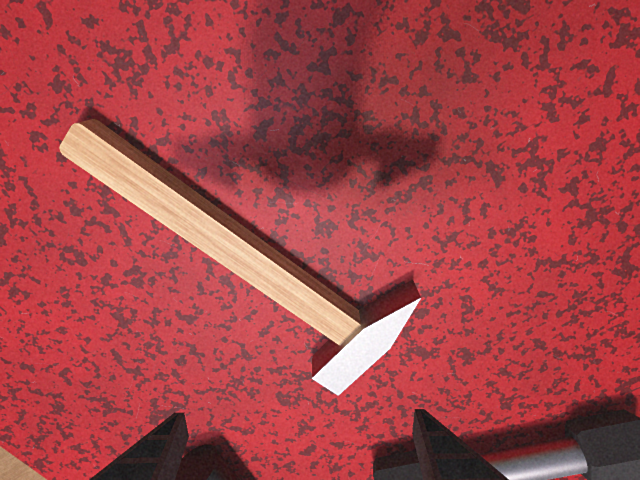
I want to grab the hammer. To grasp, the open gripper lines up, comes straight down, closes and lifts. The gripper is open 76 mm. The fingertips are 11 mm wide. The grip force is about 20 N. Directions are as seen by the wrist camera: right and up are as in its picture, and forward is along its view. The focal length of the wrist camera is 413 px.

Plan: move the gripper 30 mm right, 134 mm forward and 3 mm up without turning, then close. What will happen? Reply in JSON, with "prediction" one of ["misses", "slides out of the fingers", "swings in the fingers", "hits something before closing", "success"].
{"prediction": "success"}

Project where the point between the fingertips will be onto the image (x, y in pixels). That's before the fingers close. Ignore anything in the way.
(355, 329)

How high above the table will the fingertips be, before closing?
6 mm

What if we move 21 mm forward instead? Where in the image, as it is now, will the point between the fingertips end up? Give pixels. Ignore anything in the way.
(302, 398)

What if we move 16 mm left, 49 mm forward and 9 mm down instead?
(269, 395)

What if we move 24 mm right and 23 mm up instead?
(372, 353)

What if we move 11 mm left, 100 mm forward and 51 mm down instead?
(289, 433)

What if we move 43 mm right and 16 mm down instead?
(429, 471)

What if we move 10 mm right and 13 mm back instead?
(331, 442)
